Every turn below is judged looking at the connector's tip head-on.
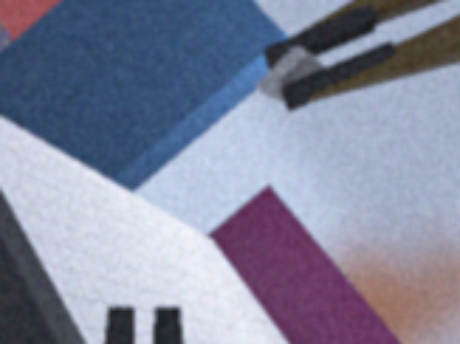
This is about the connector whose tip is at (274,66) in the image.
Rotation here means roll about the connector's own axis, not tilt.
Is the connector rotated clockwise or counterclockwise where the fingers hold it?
counterclockwise
